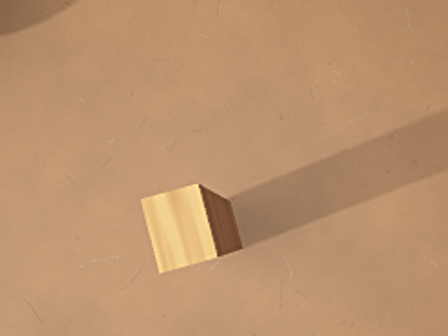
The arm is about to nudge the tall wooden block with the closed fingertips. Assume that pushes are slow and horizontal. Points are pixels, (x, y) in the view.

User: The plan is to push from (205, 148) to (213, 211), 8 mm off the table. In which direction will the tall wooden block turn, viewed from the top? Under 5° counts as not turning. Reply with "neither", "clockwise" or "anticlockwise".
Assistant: neither
